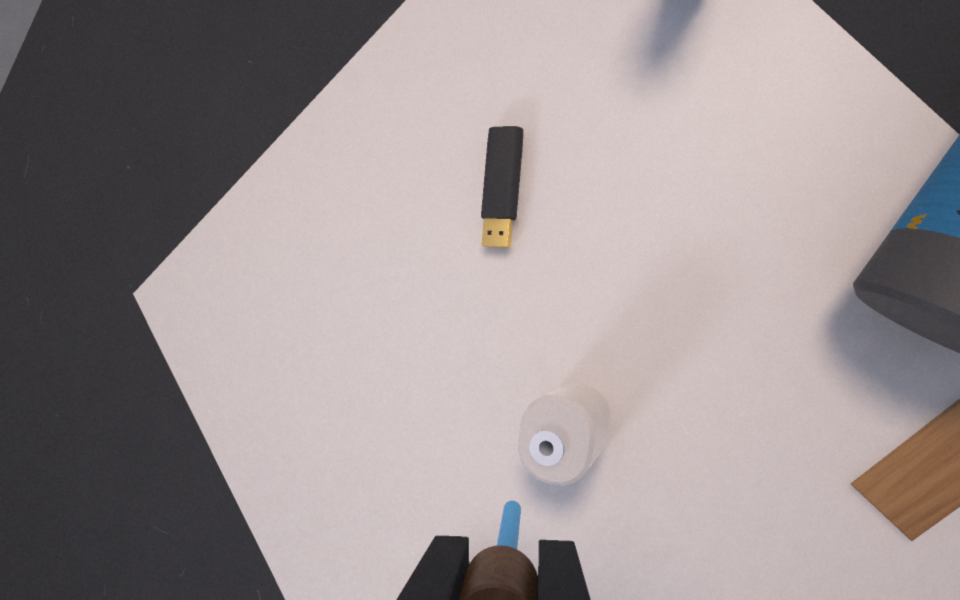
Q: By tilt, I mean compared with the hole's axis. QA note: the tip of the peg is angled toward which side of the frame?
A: Left

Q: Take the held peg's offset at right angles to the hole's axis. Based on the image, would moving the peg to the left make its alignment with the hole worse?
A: Yes

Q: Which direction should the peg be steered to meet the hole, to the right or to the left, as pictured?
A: It should be steered to the right.

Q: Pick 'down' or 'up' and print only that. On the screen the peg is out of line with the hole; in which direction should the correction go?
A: up
